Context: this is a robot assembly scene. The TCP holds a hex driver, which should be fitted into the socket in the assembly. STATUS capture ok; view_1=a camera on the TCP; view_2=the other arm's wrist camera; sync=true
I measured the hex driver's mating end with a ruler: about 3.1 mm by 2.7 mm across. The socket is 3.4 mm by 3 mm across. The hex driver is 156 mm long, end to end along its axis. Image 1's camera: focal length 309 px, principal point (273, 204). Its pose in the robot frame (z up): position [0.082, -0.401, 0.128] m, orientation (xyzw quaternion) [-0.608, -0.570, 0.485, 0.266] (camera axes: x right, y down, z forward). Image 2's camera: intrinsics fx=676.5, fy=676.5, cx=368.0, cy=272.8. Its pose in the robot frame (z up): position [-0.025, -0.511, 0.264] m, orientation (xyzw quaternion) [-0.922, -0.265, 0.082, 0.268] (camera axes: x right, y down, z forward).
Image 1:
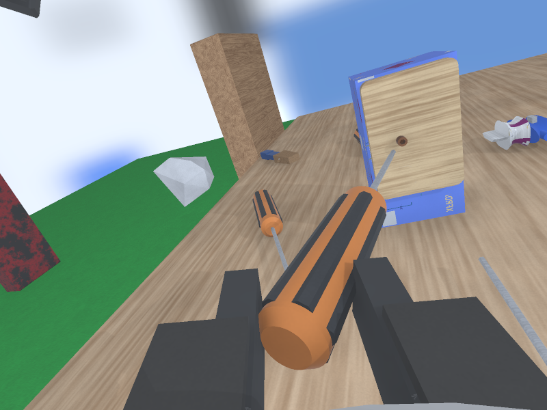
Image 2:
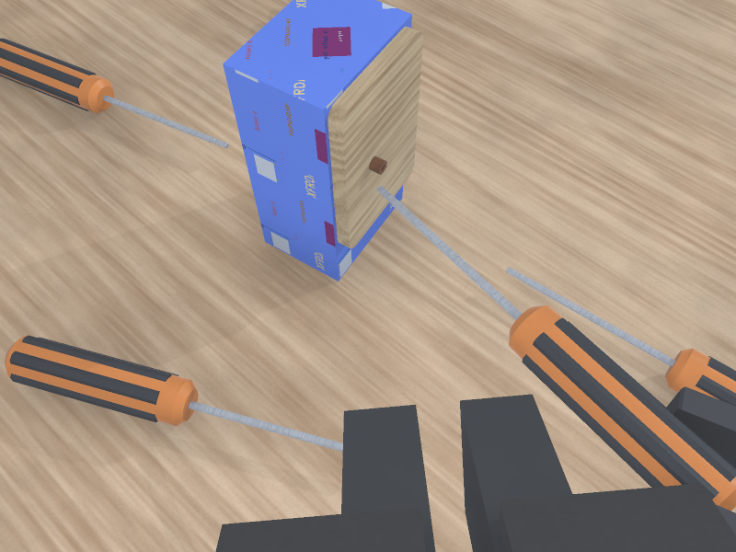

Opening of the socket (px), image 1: (402, 141)
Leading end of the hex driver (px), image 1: (393, 151)
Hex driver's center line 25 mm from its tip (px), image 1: (386, 164)
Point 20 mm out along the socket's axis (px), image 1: (411, 150)
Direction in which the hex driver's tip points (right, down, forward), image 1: [0.46, -0.42, 0.78]
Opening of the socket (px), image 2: (383, 167)
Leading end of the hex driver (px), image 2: (379, 188)
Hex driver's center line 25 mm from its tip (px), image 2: (420, 226)
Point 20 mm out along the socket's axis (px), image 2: (428, 188)
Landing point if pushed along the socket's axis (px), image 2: (374, 185)
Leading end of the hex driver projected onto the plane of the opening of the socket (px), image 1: (392, 150)

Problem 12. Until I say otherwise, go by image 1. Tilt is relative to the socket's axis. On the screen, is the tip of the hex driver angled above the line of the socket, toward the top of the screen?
Yes

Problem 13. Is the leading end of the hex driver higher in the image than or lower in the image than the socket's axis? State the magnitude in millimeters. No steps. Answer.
5.8 mm lower

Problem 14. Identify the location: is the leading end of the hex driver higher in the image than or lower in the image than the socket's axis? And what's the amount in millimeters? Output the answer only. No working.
5.8 mm lower

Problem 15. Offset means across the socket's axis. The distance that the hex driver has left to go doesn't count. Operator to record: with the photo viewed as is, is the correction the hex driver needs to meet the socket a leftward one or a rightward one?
Rightward

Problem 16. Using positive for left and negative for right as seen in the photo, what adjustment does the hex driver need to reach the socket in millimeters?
-5.1 mm

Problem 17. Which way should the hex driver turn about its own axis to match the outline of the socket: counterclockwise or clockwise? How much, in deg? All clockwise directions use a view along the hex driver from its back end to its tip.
Can't tell exactly from this view: somewhere between 17° clockwise and 28° counterclockwise. A closer look or another angle would help.

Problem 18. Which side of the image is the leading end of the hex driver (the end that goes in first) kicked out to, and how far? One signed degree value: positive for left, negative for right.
-21°

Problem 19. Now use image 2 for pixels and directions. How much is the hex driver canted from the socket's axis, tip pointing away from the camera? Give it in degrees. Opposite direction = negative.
15
